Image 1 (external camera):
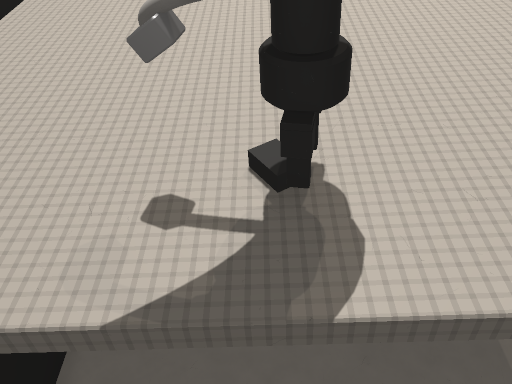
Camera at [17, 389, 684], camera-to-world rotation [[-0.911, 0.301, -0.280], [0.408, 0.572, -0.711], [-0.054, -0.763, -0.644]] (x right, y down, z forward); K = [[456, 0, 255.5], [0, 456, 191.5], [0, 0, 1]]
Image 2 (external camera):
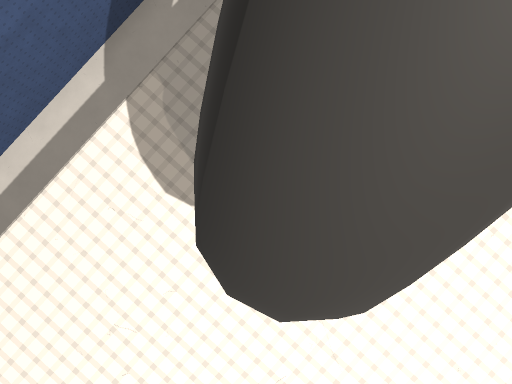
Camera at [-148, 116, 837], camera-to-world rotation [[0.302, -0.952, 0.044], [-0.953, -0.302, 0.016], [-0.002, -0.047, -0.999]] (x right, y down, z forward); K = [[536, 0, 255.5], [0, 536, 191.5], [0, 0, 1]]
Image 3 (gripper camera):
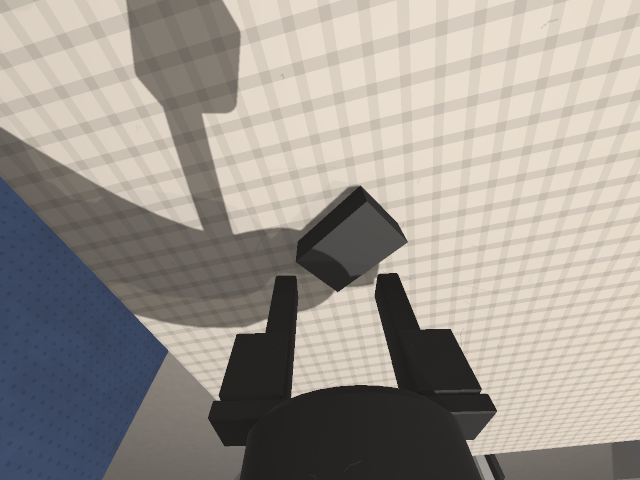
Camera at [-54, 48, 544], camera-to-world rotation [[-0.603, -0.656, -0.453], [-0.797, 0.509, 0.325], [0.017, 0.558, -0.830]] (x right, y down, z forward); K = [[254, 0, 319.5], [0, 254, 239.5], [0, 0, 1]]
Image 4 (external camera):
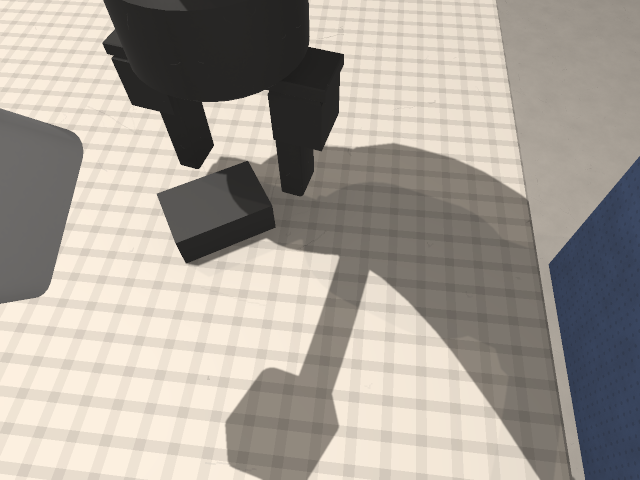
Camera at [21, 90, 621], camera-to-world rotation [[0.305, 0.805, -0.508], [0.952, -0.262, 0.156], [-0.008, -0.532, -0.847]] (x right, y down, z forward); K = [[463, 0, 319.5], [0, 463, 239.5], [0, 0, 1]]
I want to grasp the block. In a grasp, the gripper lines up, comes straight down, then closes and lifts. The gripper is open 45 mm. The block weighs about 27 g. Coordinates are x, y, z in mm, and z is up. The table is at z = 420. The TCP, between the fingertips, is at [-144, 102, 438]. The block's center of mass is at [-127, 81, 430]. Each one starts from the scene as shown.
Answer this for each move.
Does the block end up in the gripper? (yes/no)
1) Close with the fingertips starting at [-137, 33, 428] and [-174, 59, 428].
no
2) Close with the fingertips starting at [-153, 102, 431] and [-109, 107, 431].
yes
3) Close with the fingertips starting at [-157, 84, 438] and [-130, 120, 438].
no
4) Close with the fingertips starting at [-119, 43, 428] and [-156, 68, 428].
no
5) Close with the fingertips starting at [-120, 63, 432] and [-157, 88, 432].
no
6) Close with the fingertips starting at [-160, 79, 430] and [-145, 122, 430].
no
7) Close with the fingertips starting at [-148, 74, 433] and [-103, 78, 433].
yes
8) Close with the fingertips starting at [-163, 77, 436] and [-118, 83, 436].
no
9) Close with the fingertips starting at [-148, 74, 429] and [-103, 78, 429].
yes
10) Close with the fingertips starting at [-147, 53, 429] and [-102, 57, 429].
yes
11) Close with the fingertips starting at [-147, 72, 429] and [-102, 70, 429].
yes
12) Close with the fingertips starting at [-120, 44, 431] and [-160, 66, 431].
no
